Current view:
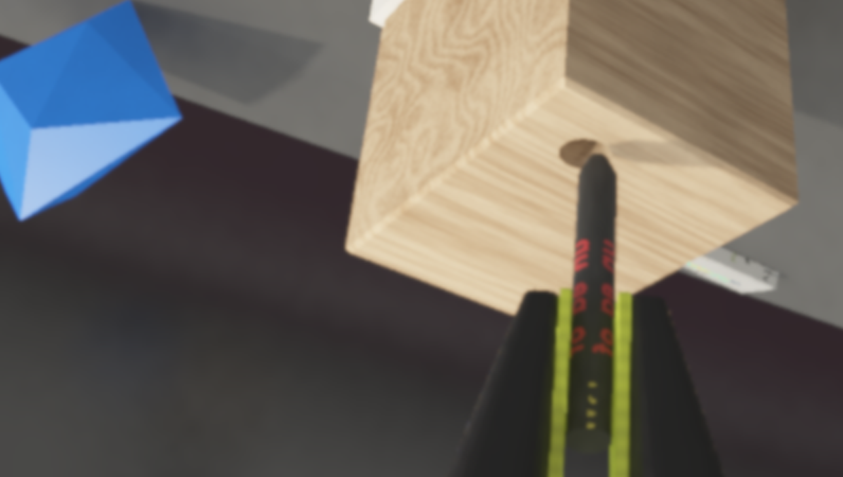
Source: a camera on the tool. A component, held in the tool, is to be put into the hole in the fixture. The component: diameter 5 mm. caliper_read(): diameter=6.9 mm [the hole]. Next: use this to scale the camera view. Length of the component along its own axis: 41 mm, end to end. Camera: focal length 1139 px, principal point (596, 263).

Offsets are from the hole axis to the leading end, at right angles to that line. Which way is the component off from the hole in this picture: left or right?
right
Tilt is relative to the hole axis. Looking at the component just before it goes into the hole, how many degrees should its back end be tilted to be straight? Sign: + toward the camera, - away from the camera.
-10°
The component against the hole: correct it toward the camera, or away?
away
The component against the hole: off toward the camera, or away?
toward the camera
